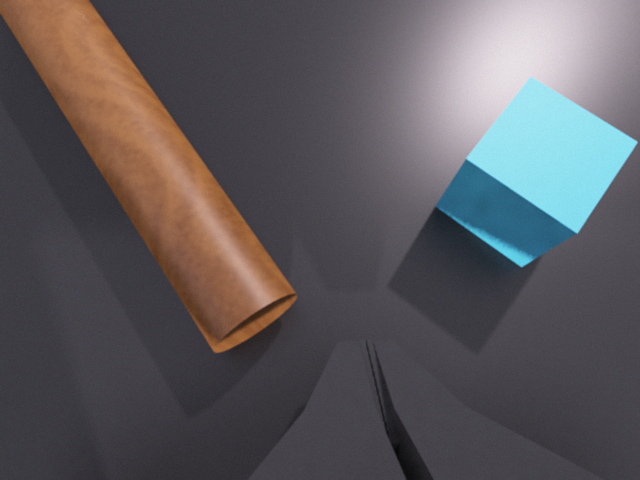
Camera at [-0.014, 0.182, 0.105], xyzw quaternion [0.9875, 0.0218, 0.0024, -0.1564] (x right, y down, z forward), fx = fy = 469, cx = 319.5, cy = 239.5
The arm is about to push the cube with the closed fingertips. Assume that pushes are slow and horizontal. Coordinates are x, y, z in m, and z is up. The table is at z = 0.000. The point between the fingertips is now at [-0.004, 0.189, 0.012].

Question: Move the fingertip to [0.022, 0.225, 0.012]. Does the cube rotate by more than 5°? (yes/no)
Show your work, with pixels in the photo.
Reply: The push goes from [365, 356] to [489, 194].
In the photo, it goes mostly up.
The center of mass is at [525, 177].
The push's line passes left of the center of mass.
Pushing up, left of the center of mass, turns it clockwise.
Answer: yes
